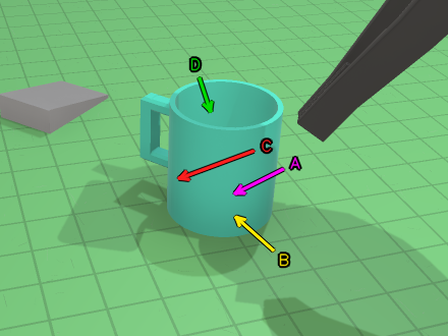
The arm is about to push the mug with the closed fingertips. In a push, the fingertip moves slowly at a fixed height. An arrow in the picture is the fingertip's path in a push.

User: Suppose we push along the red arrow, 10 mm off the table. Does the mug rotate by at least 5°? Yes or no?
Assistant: Yes
